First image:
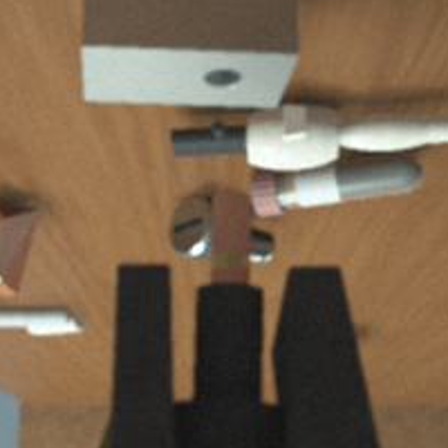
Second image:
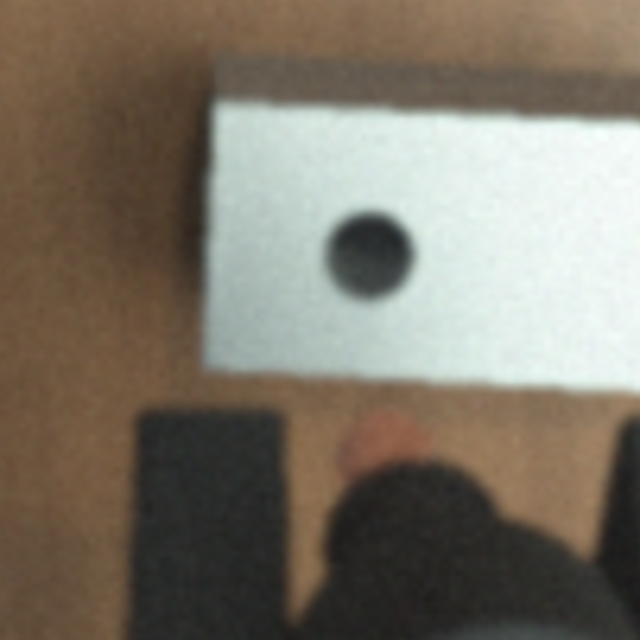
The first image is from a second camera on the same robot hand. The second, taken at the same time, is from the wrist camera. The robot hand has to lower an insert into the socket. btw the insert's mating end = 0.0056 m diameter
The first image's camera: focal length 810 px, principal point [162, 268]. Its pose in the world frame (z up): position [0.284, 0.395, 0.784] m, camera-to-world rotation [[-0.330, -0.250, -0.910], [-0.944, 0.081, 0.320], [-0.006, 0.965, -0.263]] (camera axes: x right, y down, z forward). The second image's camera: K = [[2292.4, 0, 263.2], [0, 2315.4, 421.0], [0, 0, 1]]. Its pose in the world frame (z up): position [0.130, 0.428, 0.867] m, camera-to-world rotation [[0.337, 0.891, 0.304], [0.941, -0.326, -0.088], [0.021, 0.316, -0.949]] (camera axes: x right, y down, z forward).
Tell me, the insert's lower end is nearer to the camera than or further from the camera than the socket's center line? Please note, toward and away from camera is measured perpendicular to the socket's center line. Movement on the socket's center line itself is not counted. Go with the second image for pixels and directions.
Further
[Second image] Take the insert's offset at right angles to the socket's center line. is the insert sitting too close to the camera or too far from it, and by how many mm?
too far from the camera, 6 mm
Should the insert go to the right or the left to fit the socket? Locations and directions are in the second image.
It should go to the right.
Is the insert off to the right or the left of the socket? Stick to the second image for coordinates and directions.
It's off to the left.
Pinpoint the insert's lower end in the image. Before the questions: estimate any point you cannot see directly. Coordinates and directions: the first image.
[232, 196]
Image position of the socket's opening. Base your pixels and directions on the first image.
[223, 78]
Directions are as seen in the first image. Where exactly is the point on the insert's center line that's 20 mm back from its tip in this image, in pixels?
[229, 330]
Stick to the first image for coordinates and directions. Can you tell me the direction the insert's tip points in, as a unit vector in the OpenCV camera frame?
[0.05, -0.96, 0.26]
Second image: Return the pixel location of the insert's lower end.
[383, 455]
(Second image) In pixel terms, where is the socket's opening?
[369, 256]
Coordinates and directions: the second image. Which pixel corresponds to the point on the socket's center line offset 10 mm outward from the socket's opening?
[380, 296]
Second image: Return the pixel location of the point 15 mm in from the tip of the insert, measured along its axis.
[415, 551]
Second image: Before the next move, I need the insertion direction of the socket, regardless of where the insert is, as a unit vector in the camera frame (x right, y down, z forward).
[-0.02, -0.32, 0.95]
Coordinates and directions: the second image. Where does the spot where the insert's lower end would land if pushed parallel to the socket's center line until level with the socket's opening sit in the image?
[359, 344]
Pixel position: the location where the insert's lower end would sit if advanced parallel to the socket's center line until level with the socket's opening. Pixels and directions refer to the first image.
[230, 59]
